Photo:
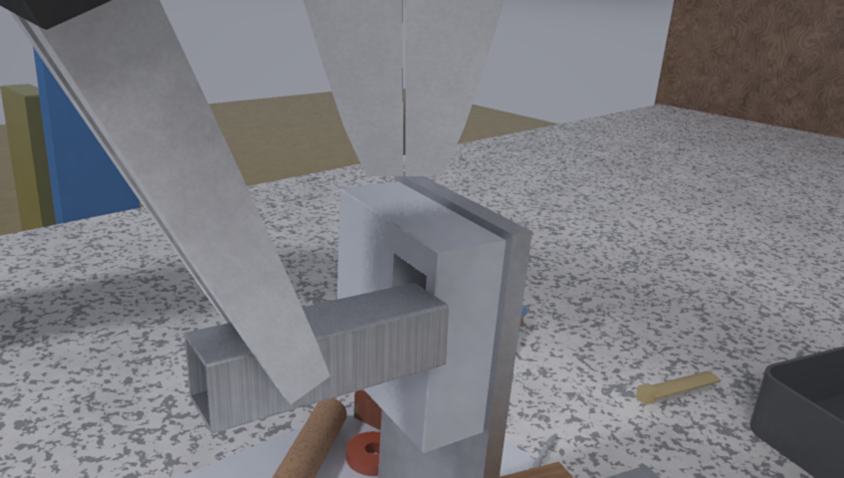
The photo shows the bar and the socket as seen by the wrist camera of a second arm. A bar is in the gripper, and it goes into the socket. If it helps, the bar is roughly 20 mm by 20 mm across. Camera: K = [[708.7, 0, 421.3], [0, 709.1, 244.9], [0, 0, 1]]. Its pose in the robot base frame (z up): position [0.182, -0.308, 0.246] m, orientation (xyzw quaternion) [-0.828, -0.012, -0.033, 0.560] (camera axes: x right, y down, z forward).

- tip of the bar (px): (428, 323)
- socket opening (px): (406, 293)
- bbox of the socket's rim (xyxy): [388, 253, 425, 335]
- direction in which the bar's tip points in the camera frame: [0.84, -0.16, 0.52]
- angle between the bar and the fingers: 66°
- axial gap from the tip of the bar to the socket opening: 3 mm
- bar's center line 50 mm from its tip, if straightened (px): (271, 361)
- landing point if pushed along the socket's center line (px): (435, 321)
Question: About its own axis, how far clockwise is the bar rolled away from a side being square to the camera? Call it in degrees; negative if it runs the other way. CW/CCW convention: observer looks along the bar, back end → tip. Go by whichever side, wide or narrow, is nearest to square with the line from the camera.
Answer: 31
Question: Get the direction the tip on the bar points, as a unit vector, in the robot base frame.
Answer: [0.85, 0.52, 0.01]
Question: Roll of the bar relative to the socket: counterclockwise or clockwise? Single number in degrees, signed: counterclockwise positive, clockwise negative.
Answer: 3
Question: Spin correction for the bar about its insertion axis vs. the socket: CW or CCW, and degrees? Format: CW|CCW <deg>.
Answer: CW 3
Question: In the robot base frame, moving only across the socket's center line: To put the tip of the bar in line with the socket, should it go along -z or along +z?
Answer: +z
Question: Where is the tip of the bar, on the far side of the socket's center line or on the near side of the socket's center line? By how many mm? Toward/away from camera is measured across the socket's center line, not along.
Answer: near side, 14 mm
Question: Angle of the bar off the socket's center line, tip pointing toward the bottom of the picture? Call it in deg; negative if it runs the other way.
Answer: -1
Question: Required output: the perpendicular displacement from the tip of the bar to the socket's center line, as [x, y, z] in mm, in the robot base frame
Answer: [-9.2, 15.0, 1.5]
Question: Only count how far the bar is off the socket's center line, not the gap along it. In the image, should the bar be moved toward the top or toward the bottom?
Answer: Top
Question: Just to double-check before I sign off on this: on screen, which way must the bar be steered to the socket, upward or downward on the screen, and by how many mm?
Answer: Upward, 10 mm
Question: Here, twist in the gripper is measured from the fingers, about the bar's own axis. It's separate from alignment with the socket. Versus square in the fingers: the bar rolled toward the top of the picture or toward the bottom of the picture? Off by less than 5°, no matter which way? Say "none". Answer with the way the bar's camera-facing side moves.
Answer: none
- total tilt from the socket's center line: 1°
